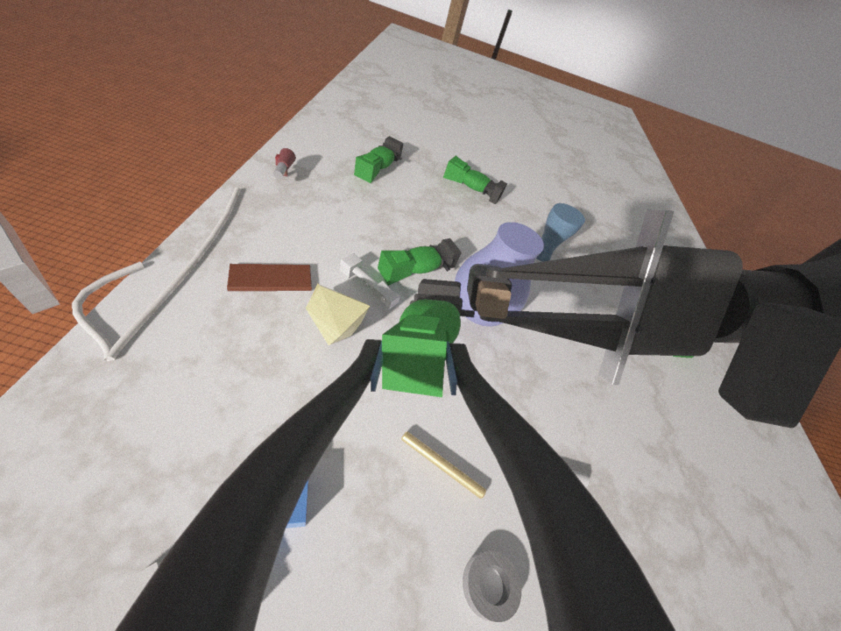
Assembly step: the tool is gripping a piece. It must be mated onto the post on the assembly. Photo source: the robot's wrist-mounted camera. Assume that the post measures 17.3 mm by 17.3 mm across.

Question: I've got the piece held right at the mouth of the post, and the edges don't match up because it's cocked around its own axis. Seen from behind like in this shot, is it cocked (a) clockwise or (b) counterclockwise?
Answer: b
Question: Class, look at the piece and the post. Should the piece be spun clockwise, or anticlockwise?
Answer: clockwise
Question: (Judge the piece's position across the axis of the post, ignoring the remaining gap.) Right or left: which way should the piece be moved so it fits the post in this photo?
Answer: right
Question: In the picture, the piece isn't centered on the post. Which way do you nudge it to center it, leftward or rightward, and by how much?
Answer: Rightward, 30.7 mm
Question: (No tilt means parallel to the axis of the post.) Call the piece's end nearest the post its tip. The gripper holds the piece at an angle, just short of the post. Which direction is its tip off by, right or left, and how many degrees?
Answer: Right, 6 degrees
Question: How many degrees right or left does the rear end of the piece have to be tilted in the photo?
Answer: 6° right.
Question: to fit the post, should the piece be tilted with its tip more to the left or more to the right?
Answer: left
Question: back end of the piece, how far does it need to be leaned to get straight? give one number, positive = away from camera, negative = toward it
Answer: -2°
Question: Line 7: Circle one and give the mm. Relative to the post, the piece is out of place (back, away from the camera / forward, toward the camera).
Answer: Forward, toward the camera, 9.1 mm
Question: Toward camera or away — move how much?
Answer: 9.1 mm away from the camera.
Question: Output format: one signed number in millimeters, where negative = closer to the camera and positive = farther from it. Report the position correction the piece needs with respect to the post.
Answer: 9.1
